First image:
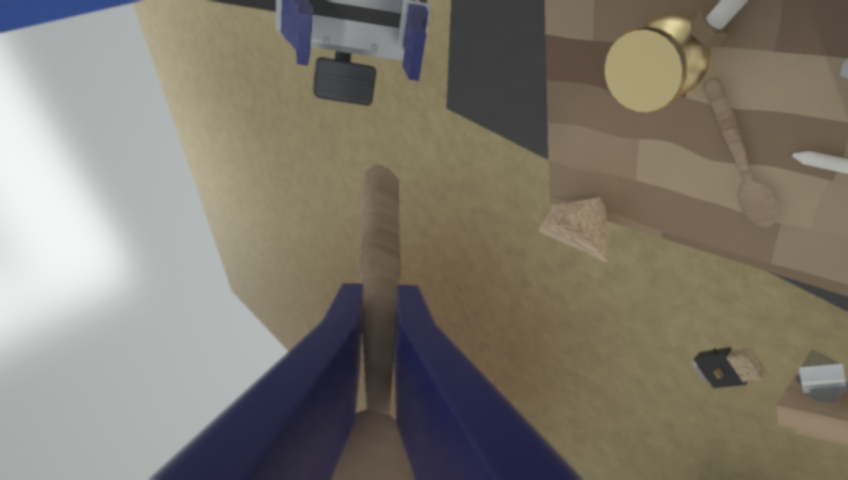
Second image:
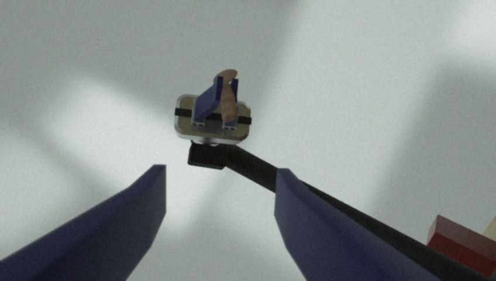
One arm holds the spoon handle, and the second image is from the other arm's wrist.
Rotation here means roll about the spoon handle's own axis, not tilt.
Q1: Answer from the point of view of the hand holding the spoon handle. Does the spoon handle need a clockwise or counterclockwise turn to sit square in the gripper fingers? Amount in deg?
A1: counterclockwise, 30 degrees
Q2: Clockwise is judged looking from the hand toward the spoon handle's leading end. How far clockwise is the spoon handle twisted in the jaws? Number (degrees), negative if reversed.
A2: 30
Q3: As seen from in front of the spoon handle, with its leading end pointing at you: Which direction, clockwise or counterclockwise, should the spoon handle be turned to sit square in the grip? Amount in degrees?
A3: clockwise, 30 degrees
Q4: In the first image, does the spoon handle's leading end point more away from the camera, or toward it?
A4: away
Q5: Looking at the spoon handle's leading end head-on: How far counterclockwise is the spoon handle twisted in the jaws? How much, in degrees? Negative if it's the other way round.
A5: 30
